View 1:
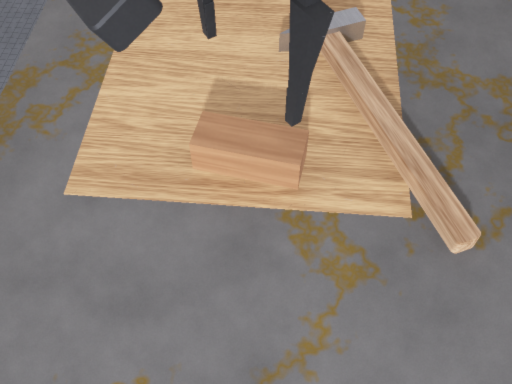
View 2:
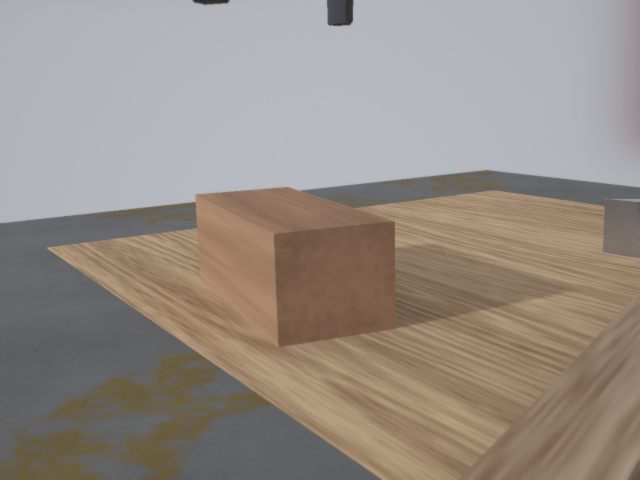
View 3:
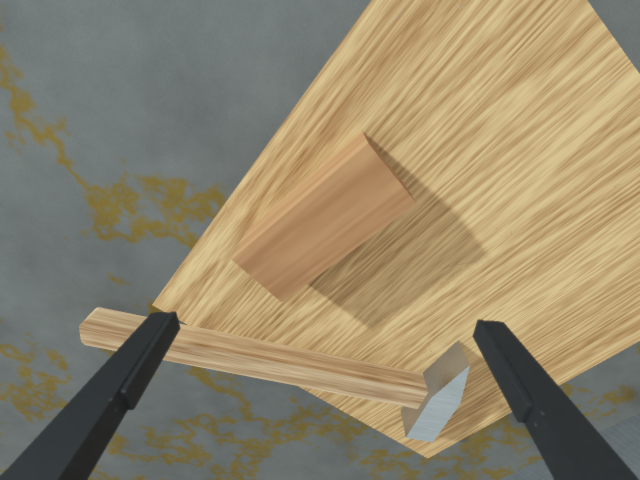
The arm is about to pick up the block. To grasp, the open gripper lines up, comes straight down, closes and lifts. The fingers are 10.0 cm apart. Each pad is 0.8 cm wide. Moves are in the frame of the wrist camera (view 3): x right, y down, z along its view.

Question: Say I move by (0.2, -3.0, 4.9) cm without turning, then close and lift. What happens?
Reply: The fingers miss it, and close on air.

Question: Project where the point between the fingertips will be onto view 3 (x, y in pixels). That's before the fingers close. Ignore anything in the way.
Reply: (327, 235)

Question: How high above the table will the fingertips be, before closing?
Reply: 3.7 cm
